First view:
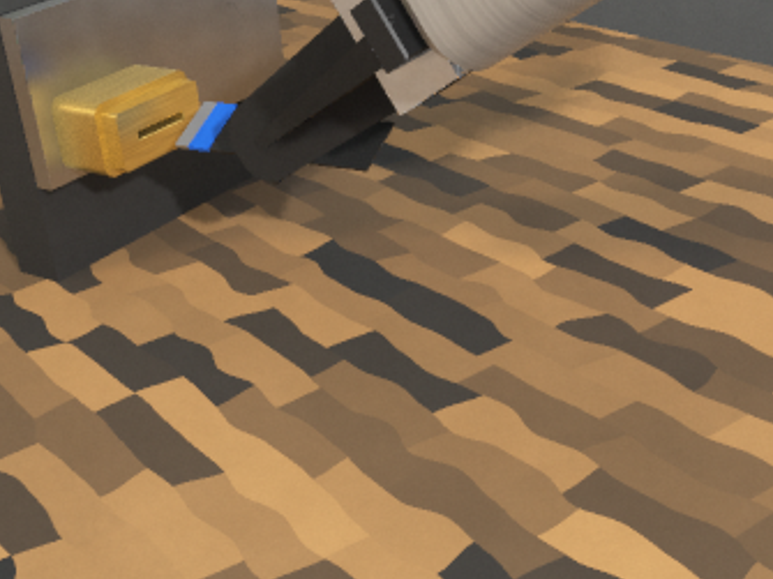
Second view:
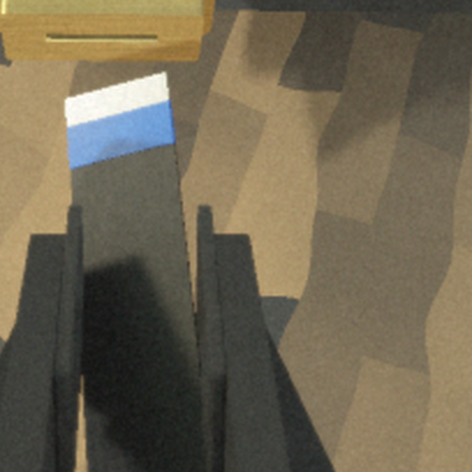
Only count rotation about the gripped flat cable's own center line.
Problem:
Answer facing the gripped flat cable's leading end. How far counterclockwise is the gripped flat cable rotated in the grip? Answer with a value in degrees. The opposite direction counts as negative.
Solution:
-23.0
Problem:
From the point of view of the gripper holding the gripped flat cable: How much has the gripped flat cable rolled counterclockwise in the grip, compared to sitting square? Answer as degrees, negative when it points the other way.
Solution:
23.0
